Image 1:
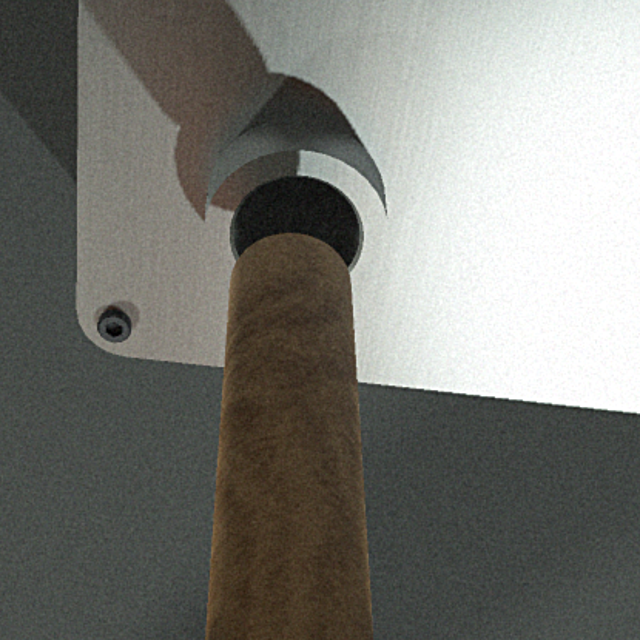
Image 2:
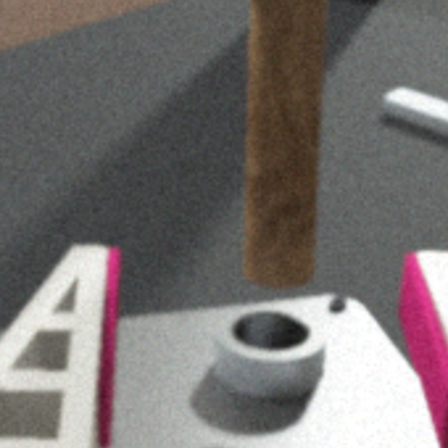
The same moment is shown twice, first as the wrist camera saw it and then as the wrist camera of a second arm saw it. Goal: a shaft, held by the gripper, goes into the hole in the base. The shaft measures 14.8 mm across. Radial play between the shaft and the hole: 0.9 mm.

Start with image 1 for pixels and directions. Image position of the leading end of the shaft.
(290, 288)
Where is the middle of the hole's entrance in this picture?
(296, 237)
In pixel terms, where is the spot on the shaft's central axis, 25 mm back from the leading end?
(290, 413)
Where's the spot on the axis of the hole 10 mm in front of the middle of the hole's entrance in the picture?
(297, 278)
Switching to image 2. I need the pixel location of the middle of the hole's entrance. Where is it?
(270, 330)
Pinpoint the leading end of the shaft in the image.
(278, 272)
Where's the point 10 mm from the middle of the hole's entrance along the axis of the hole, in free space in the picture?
(272, 288)
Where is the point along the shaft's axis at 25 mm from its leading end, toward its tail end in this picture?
(282, 161)
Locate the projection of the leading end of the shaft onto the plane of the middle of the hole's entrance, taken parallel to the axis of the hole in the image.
(276, 332)
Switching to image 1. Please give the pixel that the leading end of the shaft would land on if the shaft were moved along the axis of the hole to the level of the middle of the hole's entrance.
(290, 229)
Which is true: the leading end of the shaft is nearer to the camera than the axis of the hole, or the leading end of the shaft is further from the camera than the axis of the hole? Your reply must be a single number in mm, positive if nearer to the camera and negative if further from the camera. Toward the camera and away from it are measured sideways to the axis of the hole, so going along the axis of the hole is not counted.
+1.3
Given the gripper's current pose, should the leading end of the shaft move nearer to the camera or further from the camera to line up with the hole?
Further
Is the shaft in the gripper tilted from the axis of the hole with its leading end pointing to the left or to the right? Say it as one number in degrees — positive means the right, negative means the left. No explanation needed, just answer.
+0.1
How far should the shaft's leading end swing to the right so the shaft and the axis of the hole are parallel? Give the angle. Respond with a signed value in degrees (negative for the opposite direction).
-0.1
